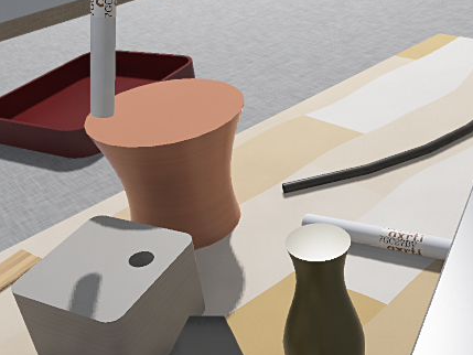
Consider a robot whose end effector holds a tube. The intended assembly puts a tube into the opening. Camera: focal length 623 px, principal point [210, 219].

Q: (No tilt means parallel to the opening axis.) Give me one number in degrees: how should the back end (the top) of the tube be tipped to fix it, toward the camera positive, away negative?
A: +4°
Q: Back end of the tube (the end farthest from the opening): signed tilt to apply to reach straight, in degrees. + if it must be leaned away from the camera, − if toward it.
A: -4°
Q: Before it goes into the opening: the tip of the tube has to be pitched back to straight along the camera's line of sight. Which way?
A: Away from the lens
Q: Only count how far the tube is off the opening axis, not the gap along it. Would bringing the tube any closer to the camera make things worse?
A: No
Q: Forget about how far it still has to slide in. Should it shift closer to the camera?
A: Yes
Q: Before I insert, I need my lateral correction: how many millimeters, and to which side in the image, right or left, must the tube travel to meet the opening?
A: 0.7 mm, right
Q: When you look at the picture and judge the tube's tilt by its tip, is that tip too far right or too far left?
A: The tip is too far left.
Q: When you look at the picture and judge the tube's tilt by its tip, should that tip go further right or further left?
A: The tip should go further right.
